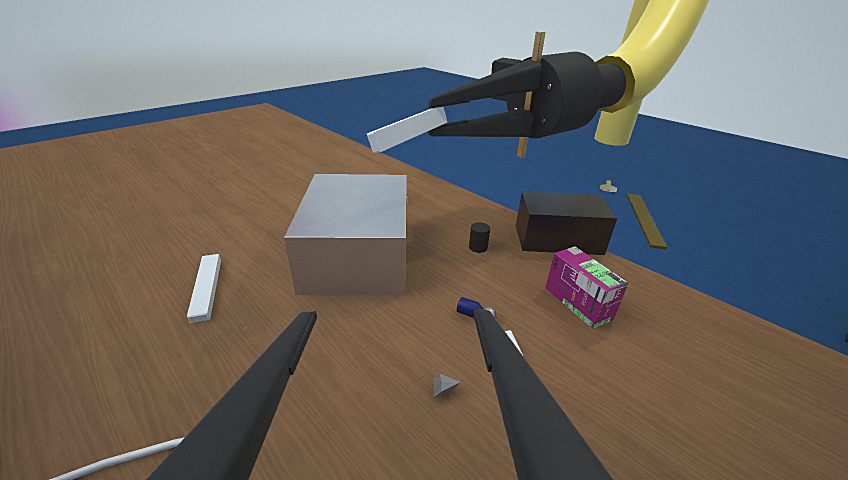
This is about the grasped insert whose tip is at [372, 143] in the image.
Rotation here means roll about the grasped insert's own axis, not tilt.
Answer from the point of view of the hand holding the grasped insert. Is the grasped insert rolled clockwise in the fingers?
Yes
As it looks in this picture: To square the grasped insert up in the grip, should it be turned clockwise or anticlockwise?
Clockwise
